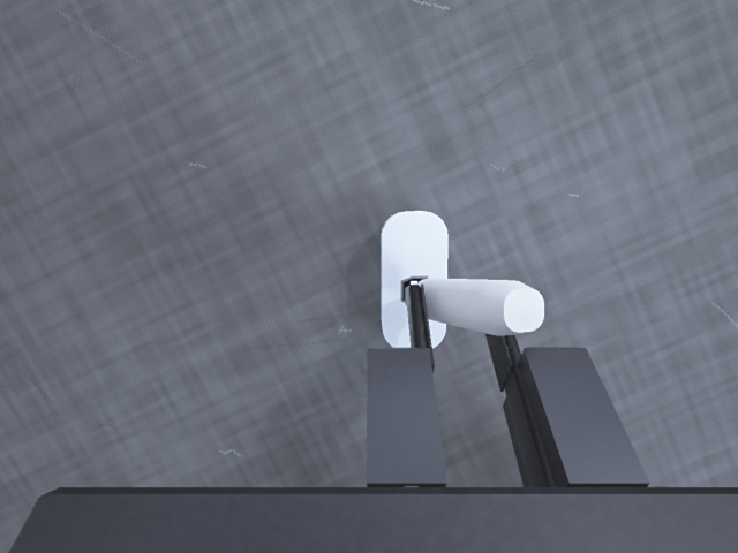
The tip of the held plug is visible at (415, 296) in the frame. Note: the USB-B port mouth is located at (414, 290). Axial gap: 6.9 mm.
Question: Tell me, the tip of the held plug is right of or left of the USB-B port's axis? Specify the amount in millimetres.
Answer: 0 mm
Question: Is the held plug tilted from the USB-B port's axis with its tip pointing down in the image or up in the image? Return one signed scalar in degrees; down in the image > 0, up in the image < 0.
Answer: 7
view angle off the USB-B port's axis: 11°
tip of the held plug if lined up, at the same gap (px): (416, 294)
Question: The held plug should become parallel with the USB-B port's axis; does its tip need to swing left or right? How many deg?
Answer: 18° right
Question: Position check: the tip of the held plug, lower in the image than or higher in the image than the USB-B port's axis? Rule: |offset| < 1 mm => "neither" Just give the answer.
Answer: neither
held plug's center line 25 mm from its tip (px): (454, 301)
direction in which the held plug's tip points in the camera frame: [-0.31, -0.01, 0.95]
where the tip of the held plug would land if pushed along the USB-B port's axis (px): (413, 292)
